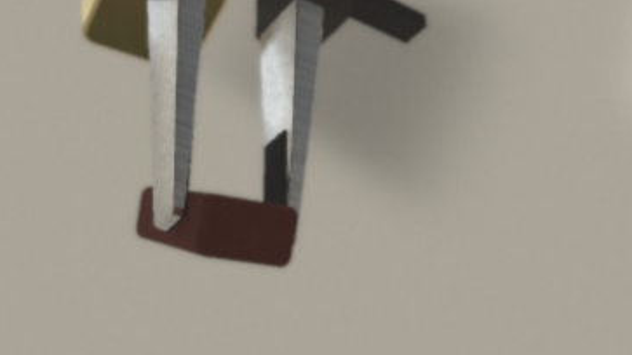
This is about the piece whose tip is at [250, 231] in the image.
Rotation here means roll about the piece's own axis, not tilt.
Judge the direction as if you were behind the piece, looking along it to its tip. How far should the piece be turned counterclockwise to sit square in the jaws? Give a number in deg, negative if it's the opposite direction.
6.8

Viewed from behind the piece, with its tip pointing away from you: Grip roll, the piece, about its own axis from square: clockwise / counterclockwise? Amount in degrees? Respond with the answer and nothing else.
Clockwise, 6.8°
